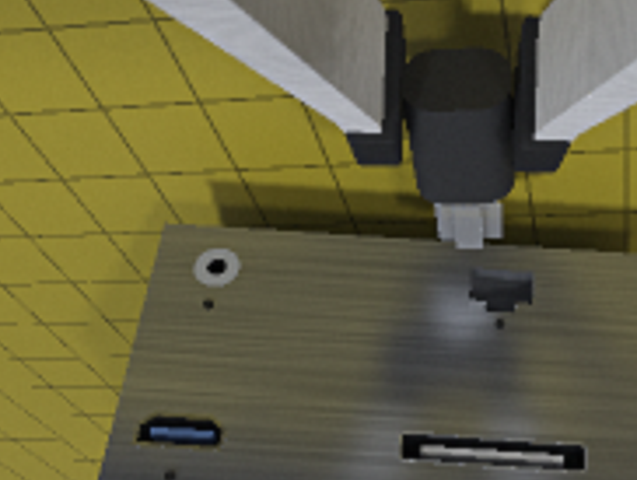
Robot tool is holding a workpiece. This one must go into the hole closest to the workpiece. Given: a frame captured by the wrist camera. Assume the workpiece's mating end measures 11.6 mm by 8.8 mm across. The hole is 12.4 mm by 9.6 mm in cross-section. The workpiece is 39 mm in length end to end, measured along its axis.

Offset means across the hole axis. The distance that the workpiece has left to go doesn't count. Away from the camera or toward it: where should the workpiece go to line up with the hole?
Toward it
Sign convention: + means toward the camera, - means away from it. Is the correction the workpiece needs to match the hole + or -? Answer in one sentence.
The correction is +.
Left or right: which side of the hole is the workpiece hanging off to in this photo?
left
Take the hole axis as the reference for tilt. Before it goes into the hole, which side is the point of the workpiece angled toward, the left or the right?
It's angled toward the right.
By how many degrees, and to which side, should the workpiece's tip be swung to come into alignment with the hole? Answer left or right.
5.1 degrees, left
